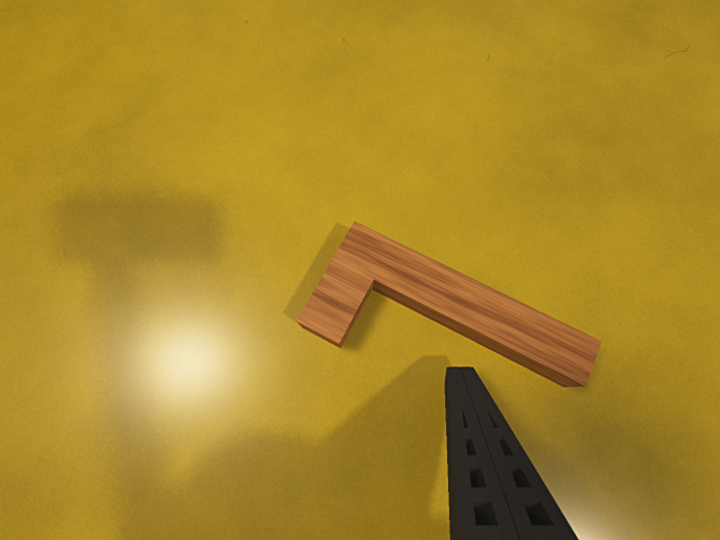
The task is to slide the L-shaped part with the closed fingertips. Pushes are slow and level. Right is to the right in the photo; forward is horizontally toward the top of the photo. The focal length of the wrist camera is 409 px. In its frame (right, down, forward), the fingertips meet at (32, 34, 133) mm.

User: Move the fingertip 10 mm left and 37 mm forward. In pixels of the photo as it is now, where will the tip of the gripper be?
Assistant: (421, 266)

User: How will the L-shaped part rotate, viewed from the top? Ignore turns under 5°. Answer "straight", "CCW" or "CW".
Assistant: CCW

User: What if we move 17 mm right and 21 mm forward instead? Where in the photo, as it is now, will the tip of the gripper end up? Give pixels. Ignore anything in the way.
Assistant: (503, 310)

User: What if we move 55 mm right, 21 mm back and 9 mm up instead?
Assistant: (664, 450)
